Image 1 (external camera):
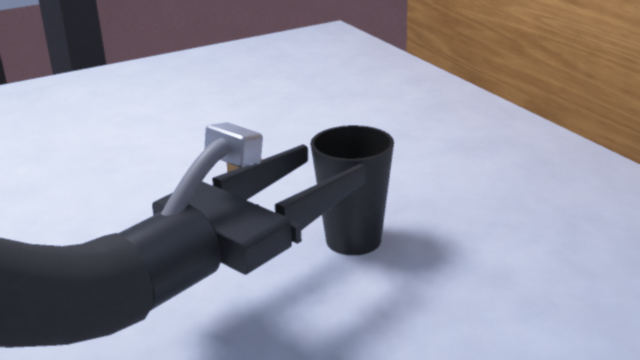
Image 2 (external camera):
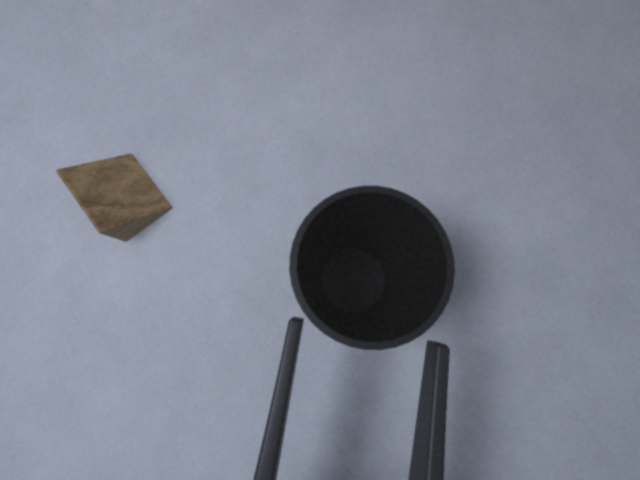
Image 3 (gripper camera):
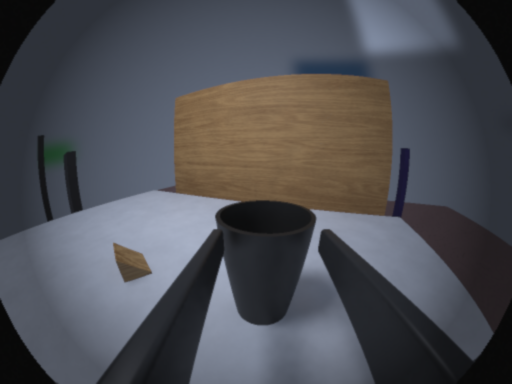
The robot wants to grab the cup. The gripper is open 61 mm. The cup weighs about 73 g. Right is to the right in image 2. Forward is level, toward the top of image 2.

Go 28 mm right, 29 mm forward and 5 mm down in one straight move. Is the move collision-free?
No
